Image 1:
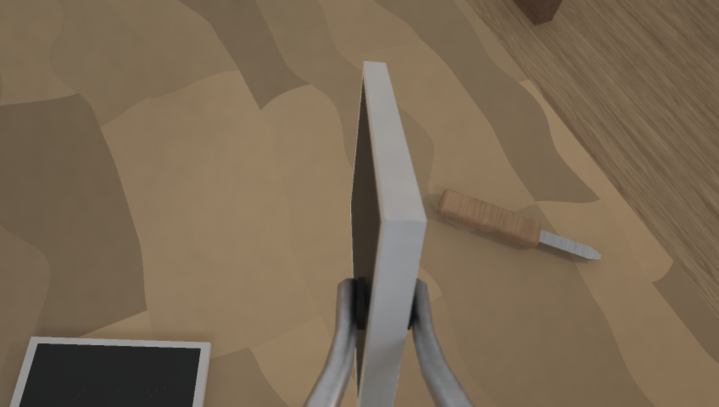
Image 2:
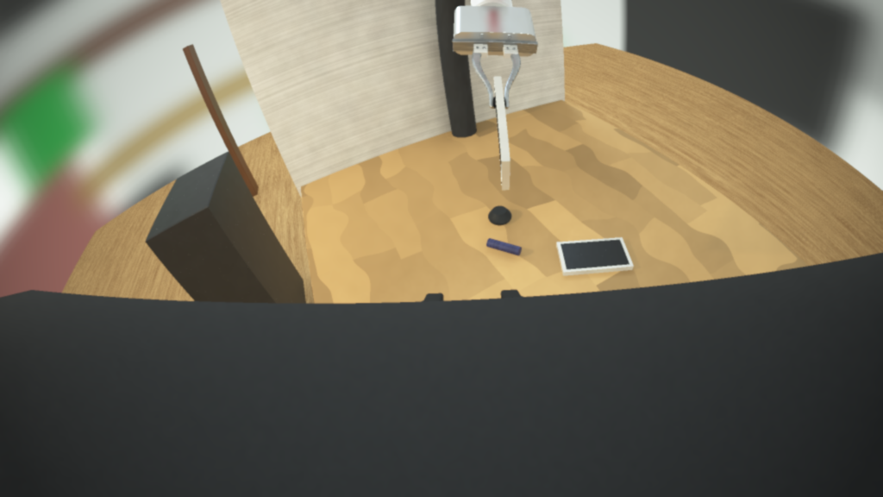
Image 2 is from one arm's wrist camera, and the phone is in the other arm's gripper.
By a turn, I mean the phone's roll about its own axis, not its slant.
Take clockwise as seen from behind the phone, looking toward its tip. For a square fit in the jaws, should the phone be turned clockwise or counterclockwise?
counterclockwise

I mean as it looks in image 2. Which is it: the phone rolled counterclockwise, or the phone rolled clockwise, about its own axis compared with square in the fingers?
counterclockwise

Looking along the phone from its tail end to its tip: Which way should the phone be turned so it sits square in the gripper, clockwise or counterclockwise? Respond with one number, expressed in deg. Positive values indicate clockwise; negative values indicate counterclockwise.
-5

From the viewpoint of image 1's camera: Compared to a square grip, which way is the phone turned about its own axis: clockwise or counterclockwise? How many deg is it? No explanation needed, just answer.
5° clockwise
